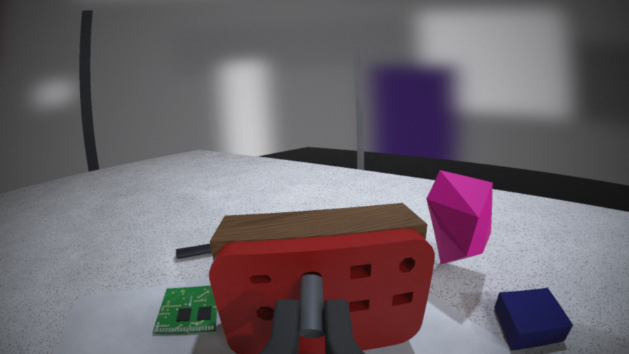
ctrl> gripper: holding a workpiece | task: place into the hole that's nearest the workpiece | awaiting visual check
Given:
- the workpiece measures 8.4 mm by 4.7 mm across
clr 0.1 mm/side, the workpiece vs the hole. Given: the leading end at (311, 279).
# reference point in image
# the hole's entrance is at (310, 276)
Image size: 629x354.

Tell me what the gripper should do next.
Tilt the workpiece's tail end 4.6 deg to the right and 5.9 deg toward the viewer, pivoting on its leading end. Twist it 8.6 deg anticlockwise, as seen from its tail end. Shift the workpiece 2.2 mm away from the viewer. Then slide it straight in.
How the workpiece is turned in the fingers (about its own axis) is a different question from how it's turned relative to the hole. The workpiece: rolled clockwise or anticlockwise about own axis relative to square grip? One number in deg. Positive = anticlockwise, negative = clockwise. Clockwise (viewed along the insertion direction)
-6.3
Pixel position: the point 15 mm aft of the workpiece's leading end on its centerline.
(311, 306)
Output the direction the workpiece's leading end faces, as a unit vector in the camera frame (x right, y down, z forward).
[0.01, -0.34, 0.94]
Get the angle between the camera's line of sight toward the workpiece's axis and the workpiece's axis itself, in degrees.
40.6
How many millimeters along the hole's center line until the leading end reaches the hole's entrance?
5.1 mm
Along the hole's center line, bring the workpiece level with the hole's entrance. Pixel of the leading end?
(310, 272)
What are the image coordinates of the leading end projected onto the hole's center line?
(311, 283)
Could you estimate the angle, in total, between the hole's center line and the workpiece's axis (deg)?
7.5
